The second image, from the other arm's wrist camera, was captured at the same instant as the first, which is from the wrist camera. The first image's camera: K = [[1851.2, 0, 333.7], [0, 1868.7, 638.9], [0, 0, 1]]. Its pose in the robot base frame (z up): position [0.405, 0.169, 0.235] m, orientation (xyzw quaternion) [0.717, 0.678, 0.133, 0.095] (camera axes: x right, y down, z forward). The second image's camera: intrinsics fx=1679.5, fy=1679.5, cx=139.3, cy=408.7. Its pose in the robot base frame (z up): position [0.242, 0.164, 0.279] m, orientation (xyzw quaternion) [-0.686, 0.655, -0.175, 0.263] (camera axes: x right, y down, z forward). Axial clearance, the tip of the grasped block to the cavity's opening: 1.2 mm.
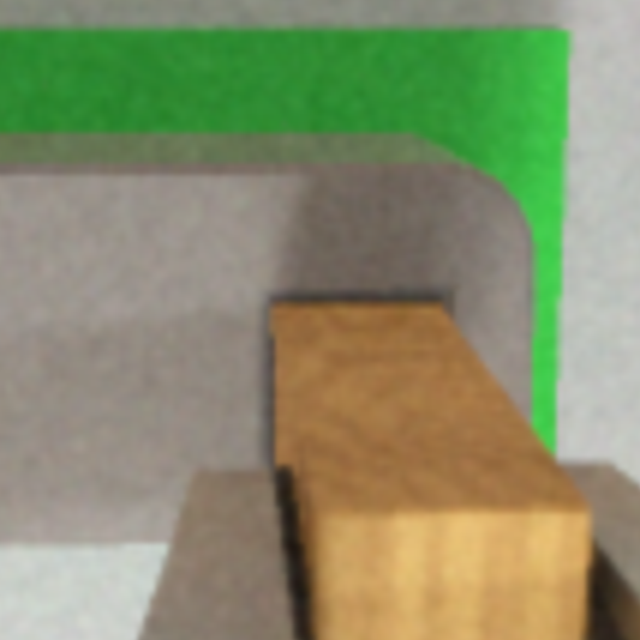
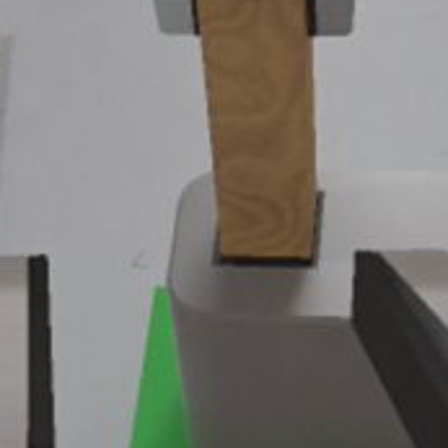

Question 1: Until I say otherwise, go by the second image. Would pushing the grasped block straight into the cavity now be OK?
Yes. It's lined up and straight, so guide it straight in.
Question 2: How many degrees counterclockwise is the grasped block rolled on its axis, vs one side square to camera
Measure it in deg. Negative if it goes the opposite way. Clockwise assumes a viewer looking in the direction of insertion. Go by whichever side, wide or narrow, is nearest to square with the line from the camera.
-7
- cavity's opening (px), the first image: (357, 387)
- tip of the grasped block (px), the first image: (356, 387)
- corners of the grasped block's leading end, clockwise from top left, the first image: (273, 305), (439, 303), (436, 466), (275, 469)
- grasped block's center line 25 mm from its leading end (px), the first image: (378, 448)
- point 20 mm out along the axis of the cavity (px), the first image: (375, 433)
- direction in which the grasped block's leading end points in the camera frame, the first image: [-0.06, -0.32, 0.94]
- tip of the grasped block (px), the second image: (269, 224)
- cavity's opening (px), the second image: (268, 227)
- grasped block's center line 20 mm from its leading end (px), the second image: (264, 139)
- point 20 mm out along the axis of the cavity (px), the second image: (263, 144)
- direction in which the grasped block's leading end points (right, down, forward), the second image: [0.10, 0.59, 0.80]
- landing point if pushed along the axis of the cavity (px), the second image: (269, 228)
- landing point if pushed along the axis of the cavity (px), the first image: (355, 384)
